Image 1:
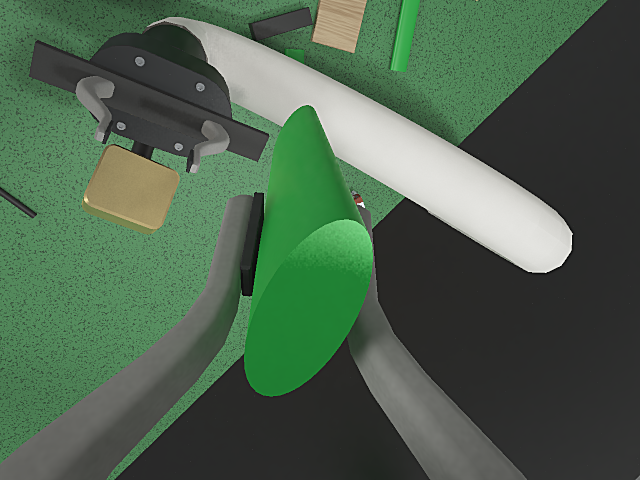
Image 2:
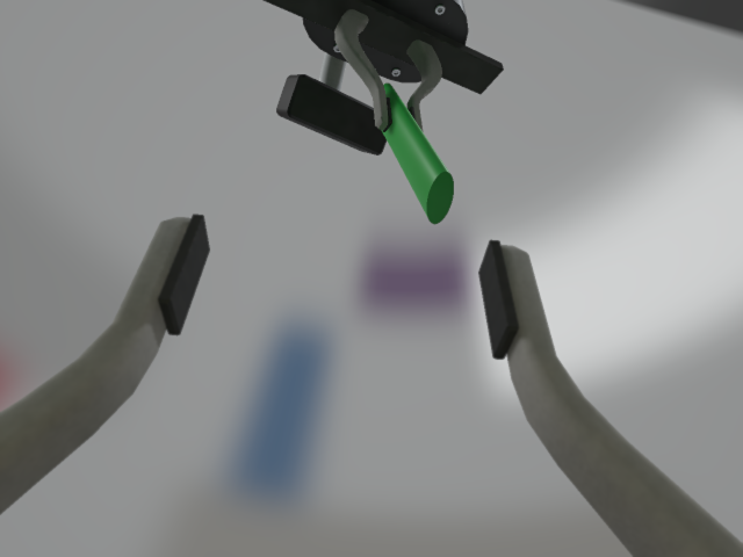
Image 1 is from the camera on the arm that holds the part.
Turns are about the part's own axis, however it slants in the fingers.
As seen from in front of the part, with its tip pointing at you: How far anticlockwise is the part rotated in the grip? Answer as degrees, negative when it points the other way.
20.1
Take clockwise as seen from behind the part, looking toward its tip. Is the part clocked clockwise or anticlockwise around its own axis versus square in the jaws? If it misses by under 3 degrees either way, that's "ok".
Clockwise
